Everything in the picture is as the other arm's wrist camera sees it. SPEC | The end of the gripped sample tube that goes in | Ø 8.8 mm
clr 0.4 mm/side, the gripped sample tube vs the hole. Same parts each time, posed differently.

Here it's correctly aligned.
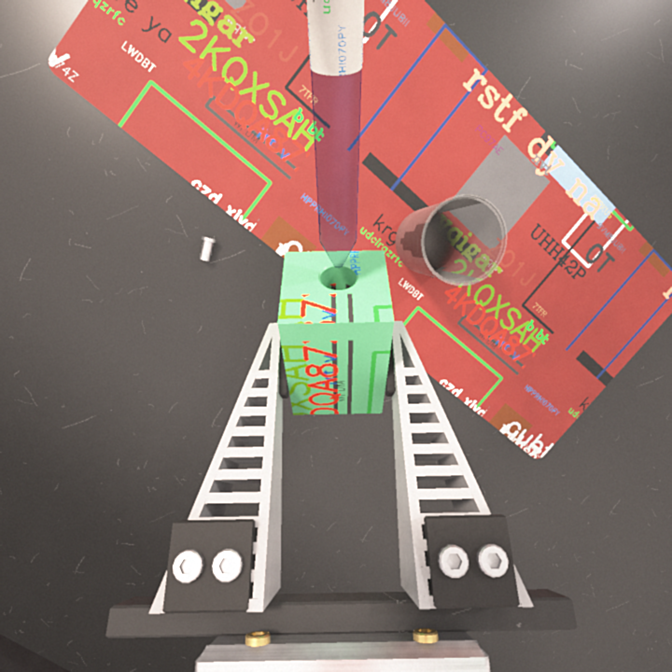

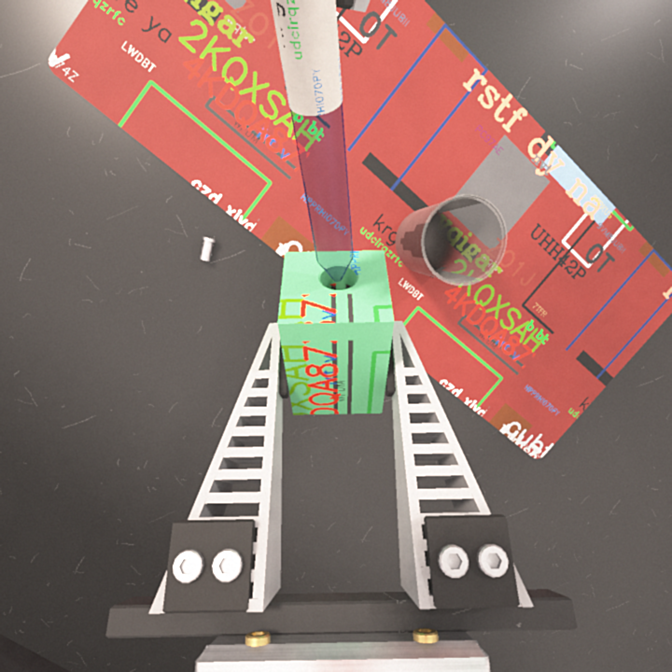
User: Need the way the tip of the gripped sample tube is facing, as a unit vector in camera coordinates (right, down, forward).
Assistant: [0.09, 0.56, 0.82]

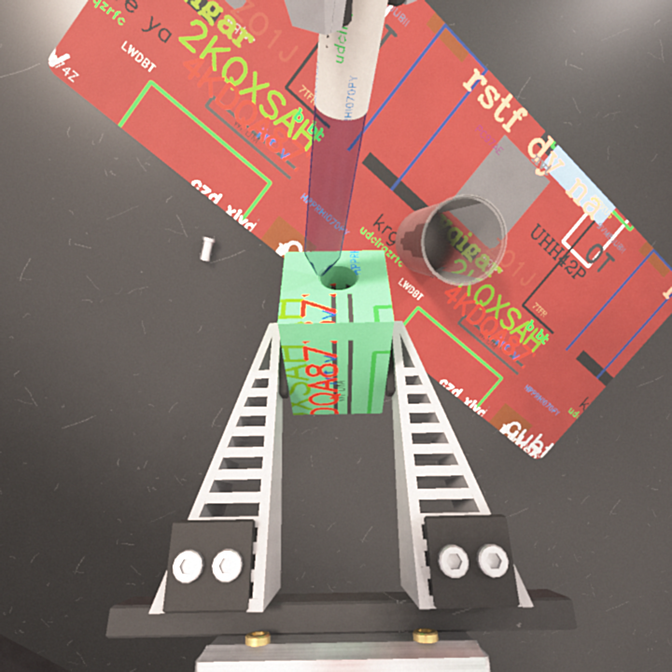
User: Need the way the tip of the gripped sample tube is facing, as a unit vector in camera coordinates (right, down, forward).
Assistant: [-0.11, 0.51, 0.85]

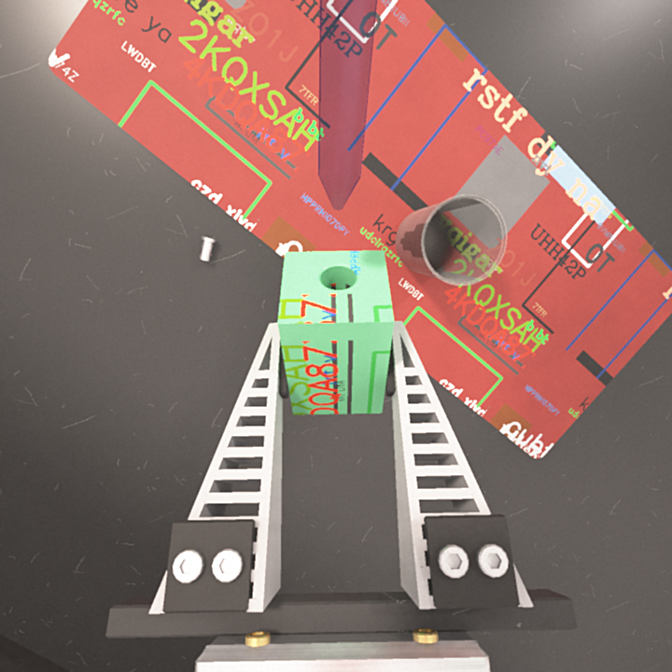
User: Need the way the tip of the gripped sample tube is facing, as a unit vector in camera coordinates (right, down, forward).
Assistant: [-0.04, 0.64, 0.77]

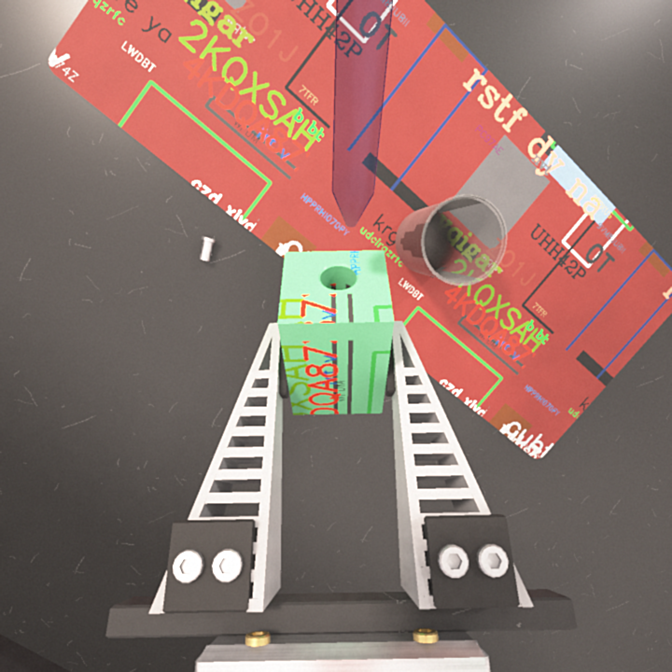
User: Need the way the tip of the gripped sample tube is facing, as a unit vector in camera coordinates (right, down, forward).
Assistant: [-0.03, 0.69, 0.72]

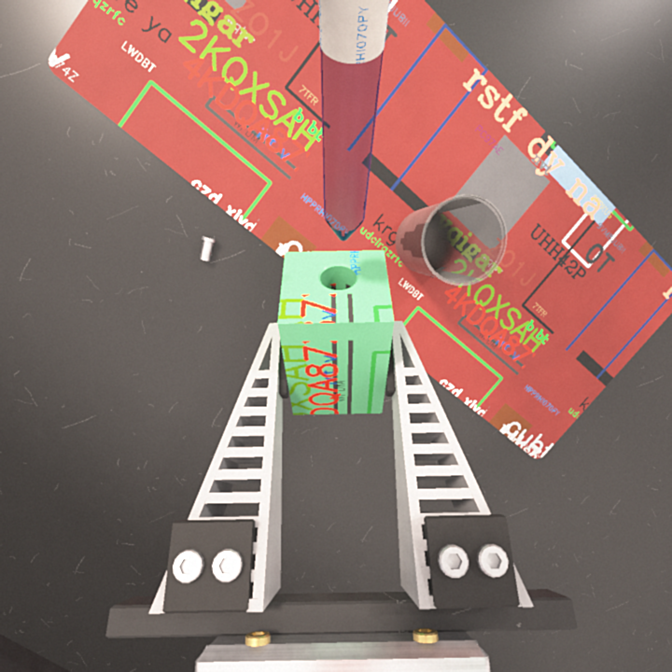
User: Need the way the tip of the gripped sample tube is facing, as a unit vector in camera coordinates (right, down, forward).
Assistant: [-0.01, 0.40, 0.92]

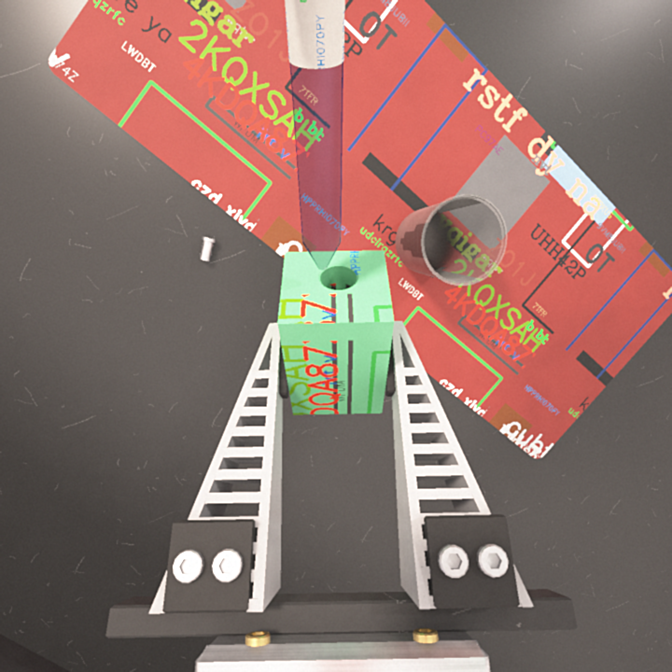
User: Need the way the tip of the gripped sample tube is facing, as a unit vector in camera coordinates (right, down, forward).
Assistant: [0.00, 0.65, 0.76]

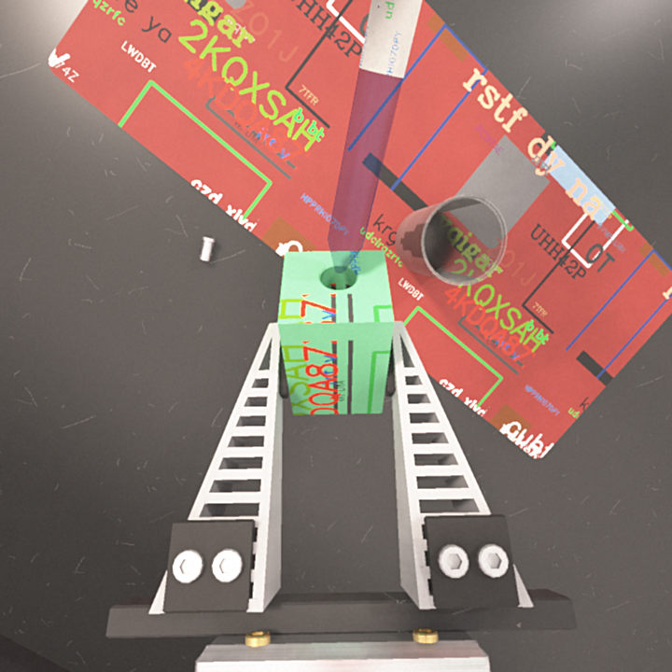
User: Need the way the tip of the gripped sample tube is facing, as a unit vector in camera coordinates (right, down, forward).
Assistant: [-0.19, 0.81, 0.56]
